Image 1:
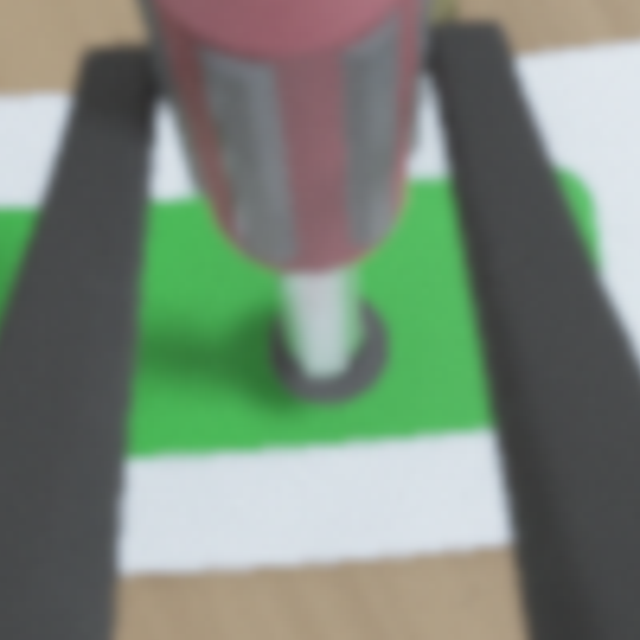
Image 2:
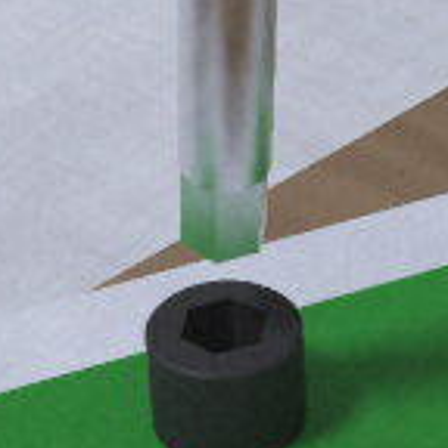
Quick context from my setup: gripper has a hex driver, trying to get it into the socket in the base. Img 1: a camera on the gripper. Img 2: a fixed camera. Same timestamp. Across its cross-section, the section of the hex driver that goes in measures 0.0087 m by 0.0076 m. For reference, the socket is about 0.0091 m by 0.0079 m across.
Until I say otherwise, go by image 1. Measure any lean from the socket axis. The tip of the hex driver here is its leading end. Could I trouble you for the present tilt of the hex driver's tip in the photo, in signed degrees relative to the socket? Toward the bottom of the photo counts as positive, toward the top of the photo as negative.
+10°
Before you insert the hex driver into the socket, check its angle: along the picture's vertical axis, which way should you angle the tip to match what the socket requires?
Up
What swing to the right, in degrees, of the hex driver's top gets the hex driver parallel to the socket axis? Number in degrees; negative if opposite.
1
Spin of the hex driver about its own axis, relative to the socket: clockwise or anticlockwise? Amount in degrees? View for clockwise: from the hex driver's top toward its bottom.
clockwise, 1 degree
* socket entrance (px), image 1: (329, 346)
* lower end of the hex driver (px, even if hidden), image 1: (323, 344)
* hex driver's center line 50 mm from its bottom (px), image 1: (312, 242)
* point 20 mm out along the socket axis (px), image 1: (328, 341)
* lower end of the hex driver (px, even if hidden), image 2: (223, 235)
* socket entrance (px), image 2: (223, 325)
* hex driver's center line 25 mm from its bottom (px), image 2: (226, 38)
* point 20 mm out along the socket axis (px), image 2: (212, 157)
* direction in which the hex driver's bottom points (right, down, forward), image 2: [-0.03, 0.74, 0.67]
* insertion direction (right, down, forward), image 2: [0.03, 0.84, 0.54]
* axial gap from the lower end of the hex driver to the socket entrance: 10.7 mm
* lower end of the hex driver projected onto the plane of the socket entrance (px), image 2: (229, 323)
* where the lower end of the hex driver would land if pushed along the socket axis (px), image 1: (324, 347)
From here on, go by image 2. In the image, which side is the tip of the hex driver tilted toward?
Left
